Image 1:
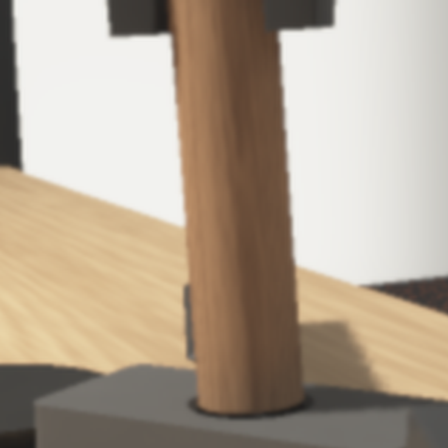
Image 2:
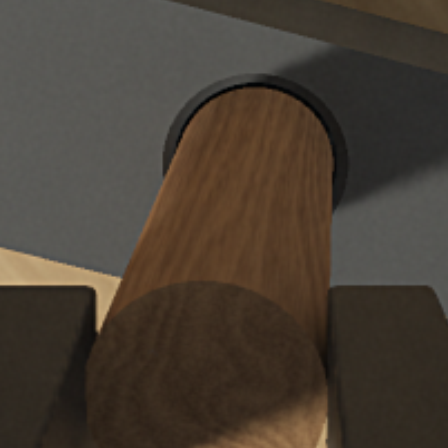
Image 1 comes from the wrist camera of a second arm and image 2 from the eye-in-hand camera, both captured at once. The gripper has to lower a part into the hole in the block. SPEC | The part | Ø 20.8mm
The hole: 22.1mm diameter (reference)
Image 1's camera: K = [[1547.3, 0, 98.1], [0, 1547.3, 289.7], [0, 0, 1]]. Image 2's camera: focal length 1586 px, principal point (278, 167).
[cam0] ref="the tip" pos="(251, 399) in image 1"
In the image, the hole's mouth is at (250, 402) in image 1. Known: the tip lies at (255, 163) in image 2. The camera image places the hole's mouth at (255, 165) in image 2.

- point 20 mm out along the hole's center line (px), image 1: (247, 303)
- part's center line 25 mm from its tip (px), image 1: (242, 275)
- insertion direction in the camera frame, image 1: [0.05, 0.98, 0.18]
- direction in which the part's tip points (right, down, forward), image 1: [0.09, 0.98, 0.17]
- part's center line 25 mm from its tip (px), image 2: (244, 214)
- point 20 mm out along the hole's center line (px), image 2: (253, 204)
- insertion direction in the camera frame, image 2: [0.00, -0.24, 0.97]
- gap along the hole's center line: 0.6 mm
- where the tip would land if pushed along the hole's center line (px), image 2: (255, 162)
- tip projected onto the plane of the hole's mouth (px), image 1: (251, 402)
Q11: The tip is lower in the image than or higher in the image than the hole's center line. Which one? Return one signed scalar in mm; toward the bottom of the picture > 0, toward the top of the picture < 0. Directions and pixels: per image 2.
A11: -0.4
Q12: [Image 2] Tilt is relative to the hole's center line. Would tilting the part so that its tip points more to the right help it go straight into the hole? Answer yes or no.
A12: no
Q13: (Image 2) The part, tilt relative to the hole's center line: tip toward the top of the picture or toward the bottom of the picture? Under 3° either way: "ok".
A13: ok
